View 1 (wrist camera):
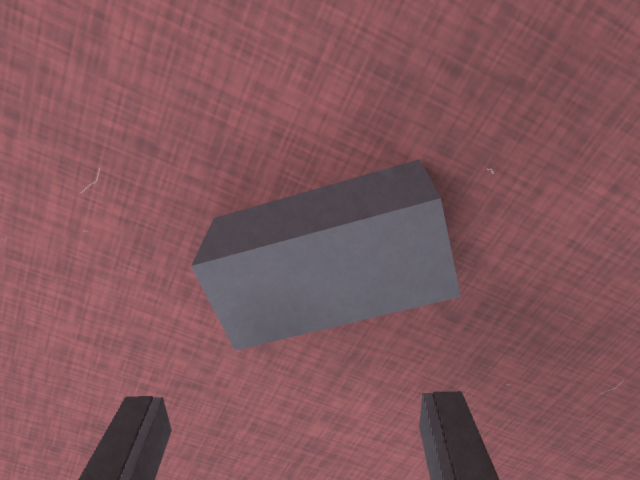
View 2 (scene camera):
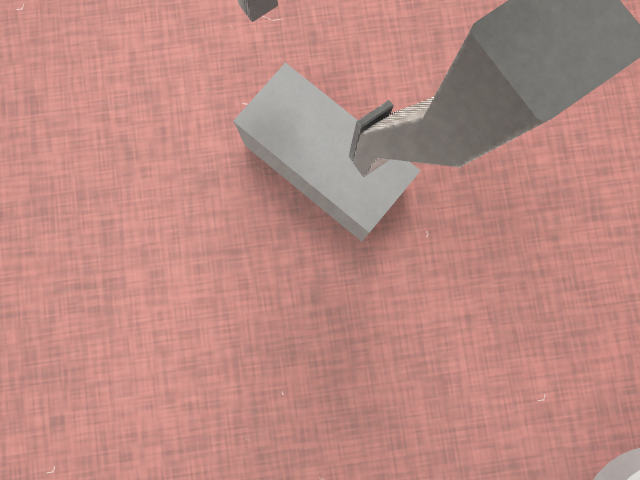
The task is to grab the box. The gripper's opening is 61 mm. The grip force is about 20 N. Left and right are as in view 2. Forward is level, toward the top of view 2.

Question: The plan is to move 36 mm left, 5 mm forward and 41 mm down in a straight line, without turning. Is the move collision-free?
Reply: Yes
